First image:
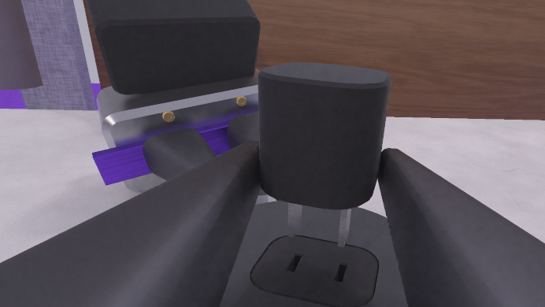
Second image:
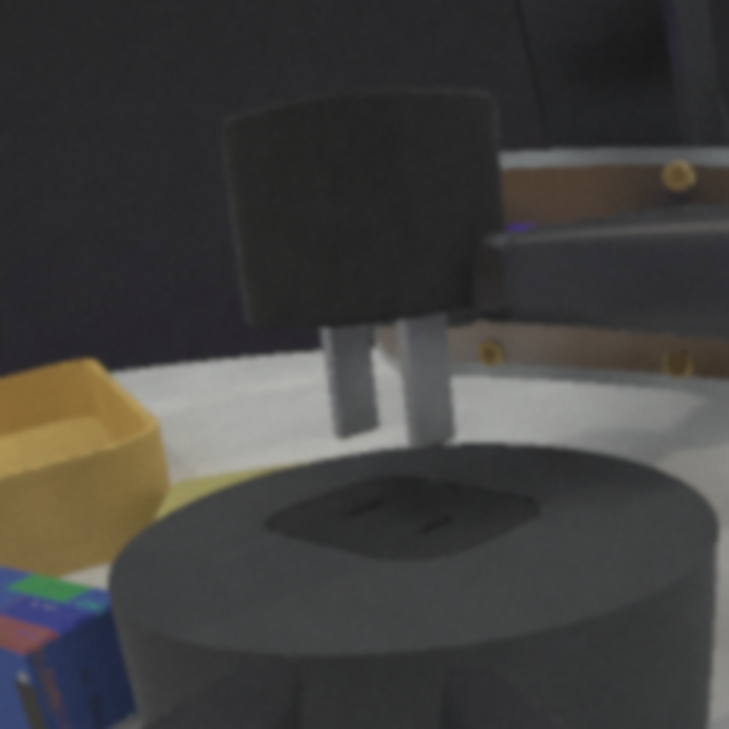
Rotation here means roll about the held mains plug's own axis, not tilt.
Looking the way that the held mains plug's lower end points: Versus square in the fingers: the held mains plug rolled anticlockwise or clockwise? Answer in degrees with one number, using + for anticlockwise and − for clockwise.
-14
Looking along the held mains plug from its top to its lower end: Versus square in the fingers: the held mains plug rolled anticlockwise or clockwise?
Clockwise
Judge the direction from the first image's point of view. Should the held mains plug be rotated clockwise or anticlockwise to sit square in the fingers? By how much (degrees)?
14° anticlockwise
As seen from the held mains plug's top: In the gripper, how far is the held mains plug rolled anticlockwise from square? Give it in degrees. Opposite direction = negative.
-14
